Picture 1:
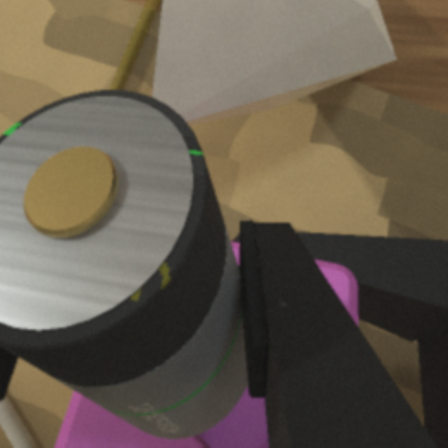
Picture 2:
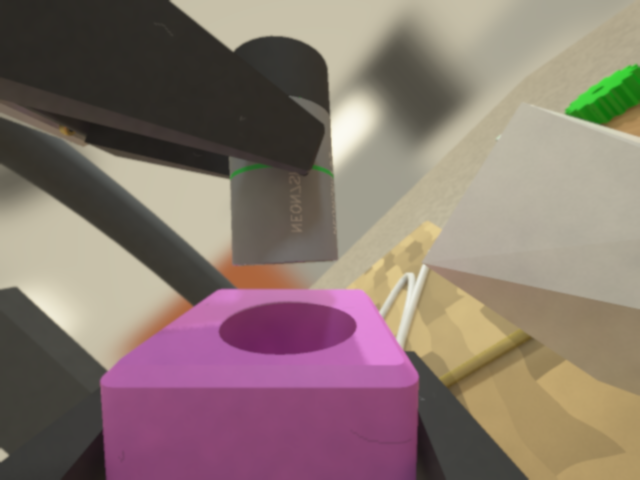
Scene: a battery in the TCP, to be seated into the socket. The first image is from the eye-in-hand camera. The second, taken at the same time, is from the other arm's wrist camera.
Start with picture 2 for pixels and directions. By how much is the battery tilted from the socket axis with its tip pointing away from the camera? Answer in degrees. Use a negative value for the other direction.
-9
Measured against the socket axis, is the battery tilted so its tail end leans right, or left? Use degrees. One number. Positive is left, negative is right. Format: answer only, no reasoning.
+2
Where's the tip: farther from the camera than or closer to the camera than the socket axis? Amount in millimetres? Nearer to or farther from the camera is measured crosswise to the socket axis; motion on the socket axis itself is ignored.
Farther, 12.5 mm
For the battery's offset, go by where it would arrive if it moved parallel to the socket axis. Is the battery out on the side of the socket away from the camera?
Yes
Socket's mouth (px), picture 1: [251, 360]
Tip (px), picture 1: [179, 338]
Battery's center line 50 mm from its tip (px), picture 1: [73, 192]
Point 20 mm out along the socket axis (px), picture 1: [258, 325]
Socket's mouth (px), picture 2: [289, 322]
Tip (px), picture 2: [286, 263]
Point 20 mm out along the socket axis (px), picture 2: [288, 227]
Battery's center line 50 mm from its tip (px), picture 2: [278, 73]
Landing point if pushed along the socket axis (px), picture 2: [286, 304]
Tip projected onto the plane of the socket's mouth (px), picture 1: [181, 356]
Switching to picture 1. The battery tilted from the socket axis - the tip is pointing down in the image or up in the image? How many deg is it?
Up, 1 degree
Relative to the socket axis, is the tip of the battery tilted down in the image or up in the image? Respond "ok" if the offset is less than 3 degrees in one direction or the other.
ok
